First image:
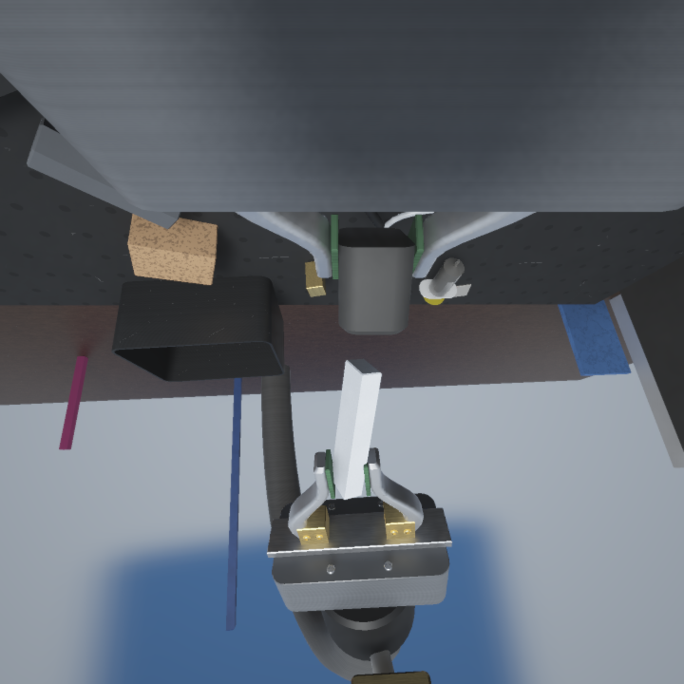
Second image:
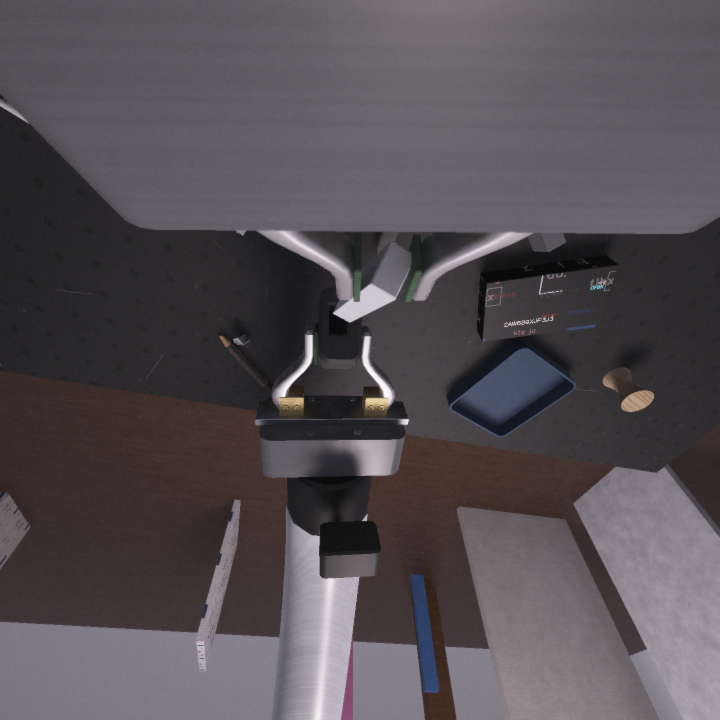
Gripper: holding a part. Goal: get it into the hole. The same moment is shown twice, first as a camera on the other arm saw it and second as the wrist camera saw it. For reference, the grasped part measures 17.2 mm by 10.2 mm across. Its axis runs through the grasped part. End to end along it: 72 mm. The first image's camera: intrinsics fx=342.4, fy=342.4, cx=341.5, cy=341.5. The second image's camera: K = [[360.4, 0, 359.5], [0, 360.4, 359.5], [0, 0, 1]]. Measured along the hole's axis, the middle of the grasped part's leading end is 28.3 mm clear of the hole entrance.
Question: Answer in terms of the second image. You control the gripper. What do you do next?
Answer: Tilt the part's tail end 7 deg left and 7 deg up in the image, pivoting on its tip. Twist it 25 deg counterclockwise, as seen from its tail end. Move the part 3 mm left and 2 mm down in the image. Then guide it straight in.

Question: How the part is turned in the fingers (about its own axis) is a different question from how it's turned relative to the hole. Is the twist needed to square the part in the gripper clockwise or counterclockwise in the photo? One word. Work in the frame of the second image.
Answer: counterclockwise

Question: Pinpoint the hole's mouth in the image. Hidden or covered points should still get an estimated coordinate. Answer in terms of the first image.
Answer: (373, 311)

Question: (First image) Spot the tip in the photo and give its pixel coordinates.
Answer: (363, 365)

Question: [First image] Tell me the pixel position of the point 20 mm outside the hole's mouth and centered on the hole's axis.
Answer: (371, 351)

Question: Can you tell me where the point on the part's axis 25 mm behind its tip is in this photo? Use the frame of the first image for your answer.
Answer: (356, 411)

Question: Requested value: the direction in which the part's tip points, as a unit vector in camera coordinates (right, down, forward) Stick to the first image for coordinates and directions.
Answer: [0.11, -0.94, -0.33]

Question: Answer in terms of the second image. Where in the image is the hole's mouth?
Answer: (338, 319)

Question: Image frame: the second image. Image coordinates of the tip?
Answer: (348, 303)

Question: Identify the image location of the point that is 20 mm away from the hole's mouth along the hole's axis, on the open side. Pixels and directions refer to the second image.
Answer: (340, 310)

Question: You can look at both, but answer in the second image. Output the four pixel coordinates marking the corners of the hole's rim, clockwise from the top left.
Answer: (329, 304), (347, 305), (347, 334), (329, 333)

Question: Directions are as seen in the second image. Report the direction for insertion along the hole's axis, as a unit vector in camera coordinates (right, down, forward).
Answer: [-0.13, 0.13, 0.98]

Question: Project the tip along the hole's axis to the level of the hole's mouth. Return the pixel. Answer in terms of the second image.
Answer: (343, 316)

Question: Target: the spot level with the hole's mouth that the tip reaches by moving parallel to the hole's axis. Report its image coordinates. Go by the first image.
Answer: (365, 310)

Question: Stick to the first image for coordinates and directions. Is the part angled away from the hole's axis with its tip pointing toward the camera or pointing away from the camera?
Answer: away

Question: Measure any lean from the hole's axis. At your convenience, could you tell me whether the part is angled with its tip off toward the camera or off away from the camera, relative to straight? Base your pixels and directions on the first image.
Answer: Away
